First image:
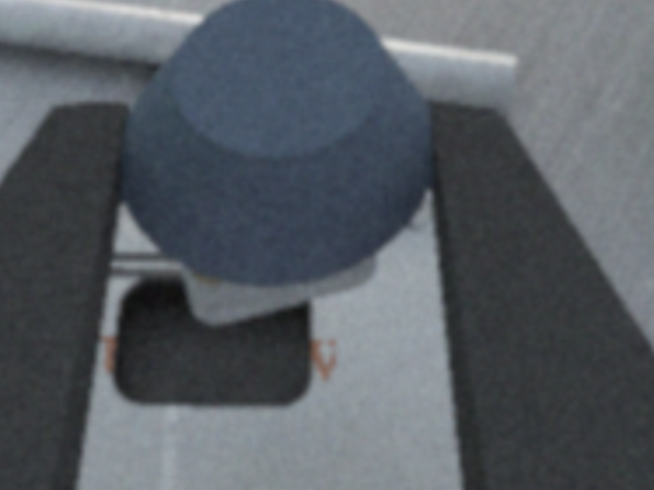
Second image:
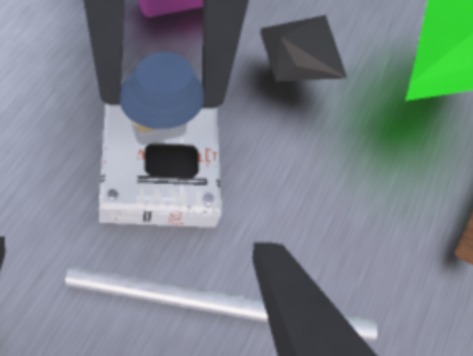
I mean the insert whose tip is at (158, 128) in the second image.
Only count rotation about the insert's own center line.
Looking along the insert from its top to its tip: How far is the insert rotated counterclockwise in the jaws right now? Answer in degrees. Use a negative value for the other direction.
16.9

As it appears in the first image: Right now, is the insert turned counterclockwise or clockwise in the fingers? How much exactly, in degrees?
counterclockwise, 16.9°

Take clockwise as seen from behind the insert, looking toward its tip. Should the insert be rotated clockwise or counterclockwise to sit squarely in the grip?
clockwise

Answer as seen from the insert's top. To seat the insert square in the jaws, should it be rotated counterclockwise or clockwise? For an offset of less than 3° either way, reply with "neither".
clockwise
